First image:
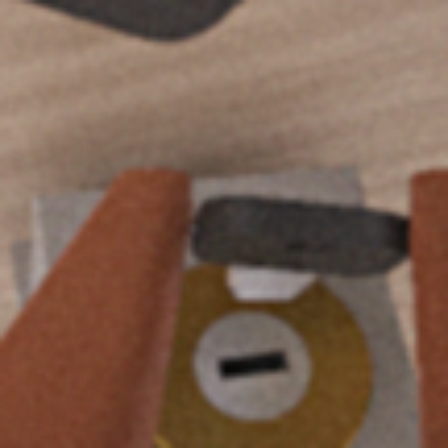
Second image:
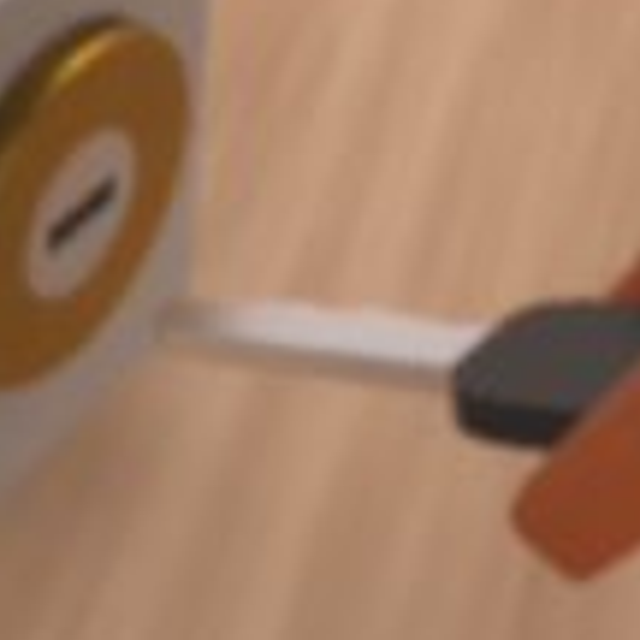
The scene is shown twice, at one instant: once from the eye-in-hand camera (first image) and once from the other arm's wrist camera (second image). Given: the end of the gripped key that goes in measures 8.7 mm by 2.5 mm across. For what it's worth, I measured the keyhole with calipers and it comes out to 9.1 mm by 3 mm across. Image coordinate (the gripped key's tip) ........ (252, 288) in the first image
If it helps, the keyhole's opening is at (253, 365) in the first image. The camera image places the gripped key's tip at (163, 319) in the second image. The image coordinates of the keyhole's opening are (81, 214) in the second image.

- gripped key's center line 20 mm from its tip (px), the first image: (274, 265)
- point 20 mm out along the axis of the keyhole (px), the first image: (281, 296)
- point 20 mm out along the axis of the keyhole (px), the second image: (293, 317)
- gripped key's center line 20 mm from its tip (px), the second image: (388, 348)
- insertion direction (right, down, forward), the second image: [-0.80, -0.40, 0.46]
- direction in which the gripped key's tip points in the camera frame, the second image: [-0.81, -0.09, 0.58]
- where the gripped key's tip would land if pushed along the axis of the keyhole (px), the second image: (79, 277)
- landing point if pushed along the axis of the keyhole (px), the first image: (242, 317)
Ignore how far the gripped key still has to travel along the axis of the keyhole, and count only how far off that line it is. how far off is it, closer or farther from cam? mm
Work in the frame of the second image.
farther, 5.0 mm
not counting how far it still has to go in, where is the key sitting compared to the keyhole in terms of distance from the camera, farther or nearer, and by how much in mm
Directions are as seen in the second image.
farther, 5.0 mm
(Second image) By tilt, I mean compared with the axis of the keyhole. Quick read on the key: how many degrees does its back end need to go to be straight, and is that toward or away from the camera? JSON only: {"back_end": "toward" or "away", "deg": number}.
{"back_end": "away", "deg": 10}
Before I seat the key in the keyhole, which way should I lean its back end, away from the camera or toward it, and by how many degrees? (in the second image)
Away from the camera, by 10 degrees.
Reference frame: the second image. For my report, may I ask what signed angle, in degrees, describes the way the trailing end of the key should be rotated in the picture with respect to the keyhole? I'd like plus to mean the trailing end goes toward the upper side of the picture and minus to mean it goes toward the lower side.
-17°
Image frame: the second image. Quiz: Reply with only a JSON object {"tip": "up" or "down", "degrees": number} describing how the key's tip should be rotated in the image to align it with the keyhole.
{"tip": "up", "degrees": 17}
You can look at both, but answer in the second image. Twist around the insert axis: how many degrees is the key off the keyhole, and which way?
14°, clockwise
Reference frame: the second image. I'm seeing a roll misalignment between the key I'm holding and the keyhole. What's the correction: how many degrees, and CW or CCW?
14° CCW
